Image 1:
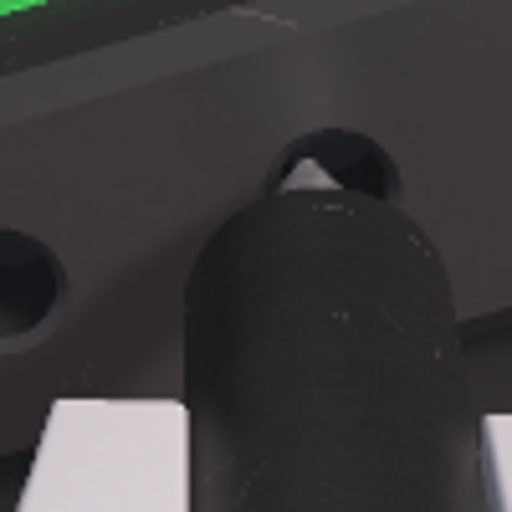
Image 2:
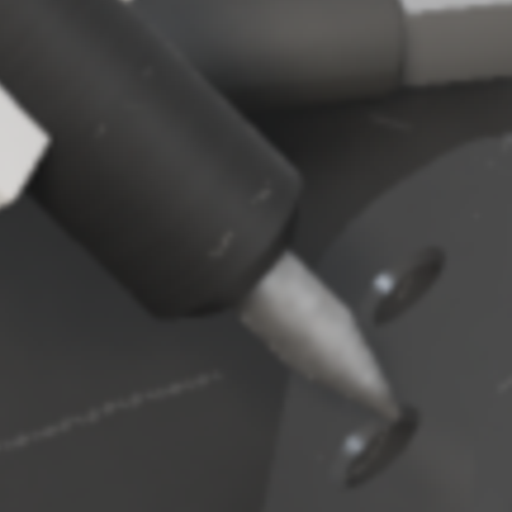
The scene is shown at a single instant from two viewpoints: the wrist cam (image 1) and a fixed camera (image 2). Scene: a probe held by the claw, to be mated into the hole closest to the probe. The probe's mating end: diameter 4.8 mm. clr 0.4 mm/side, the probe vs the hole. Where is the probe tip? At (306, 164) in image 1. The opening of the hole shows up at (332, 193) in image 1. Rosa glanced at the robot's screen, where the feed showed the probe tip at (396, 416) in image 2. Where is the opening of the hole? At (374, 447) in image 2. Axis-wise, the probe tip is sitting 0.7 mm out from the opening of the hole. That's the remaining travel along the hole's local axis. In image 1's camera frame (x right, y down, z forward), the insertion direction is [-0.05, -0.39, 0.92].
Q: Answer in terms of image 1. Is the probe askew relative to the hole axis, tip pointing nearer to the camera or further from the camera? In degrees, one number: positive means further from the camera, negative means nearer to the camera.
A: -2.3

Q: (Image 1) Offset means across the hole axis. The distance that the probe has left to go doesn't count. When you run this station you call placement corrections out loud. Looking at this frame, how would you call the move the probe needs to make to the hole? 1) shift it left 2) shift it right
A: 2

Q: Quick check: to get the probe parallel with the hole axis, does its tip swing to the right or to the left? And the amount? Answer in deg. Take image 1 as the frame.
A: 0.4° left

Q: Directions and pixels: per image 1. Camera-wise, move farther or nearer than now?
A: Farther
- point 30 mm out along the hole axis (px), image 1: (365, 466)
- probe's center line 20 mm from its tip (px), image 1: (321, 349)
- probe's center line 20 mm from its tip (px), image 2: (180, 200)
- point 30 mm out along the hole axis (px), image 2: (59, 116)
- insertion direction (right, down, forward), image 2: [0.71, 0.62, 0.33]
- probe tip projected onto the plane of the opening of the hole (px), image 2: (403, 423)
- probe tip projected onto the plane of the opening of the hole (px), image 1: (305, 159)

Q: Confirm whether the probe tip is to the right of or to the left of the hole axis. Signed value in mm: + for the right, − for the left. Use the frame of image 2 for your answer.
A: +2

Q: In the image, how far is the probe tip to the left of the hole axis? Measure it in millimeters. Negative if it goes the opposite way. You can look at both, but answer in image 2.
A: -2
